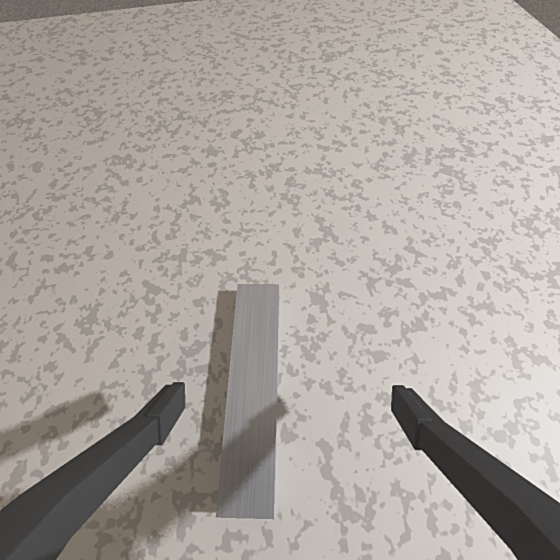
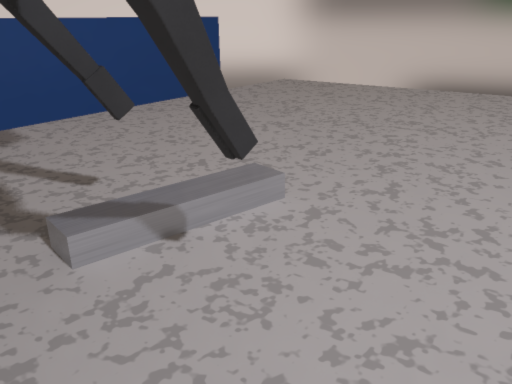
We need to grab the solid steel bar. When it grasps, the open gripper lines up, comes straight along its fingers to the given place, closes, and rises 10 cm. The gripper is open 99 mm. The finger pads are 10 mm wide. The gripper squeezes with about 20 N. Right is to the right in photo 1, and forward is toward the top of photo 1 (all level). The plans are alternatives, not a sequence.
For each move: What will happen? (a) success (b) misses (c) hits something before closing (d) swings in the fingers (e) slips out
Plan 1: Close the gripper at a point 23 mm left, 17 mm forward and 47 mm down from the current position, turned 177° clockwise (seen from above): a
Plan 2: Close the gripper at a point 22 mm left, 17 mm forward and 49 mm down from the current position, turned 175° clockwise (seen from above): a
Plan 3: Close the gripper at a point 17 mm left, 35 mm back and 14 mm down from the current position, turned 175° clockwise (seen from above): b
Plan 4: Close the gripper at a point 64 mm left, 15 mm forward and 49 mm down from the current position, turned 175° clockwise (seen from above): c
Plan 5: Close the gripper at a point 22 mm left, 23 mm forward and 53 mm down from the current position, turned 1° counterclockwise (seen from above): a
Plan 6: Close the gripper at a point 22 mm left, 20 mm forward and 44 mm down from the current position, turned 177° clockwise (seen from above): a
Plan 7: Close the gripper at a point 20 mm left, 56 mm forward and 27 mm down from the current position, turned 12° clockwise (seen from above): b
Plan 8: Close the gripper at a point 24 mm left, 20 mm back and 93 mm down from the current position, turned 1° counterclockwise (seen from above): c
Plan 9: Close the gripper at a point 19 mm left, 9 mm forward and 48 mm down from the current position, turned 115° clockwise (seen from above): c
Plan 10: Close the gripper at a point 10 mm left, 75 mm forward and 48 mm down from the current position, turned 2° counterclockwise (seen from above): d
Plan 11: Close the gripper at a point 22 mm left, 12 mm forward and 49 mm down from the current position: a
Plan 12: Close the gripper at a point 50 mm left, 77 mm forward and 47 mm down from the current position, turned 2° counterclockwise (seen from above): d
